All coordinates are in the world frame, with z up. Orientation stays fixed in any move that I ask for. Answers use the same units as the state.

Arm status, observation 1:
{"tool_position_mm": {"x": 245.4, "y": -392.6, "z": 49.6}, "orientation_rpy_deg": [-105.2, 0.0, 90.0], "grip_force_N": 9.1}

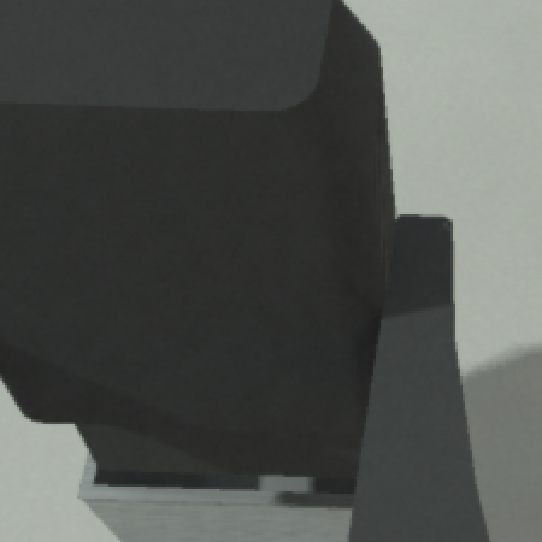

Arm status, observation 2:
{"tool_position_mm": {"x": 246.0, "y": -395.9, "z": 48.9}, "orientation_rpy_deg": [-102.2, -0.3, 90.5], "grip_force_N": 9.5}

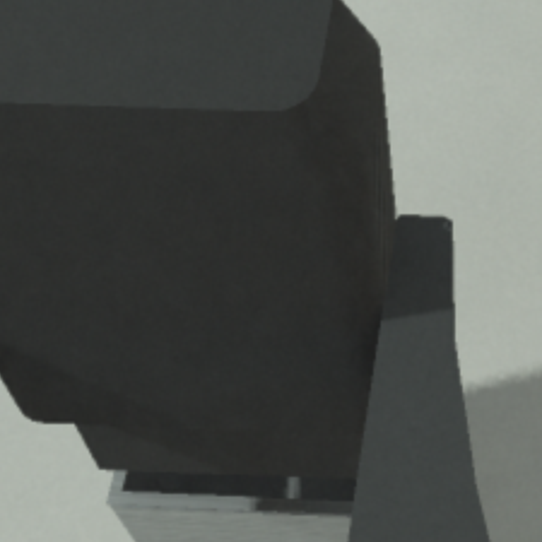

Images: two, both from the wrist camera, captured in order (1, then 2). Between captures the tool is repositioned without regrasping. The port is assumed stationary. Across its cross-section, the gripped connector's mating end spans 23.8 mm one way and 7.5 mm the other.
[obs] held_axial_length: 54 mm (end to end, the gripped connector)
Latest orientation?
[-102.2, -0.3, 90.5]
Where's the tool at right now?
{"x": 246.0, "y": -395.9, "z": 48.9}
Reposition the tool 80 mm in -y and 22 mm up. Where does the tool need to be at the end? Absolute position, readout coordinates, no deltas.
{"x": 246.0, "y": -475.9, "z": 70.9}
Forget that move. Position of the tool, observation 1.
{"x": 245.4, "y": -392.6, "z": 49.6}
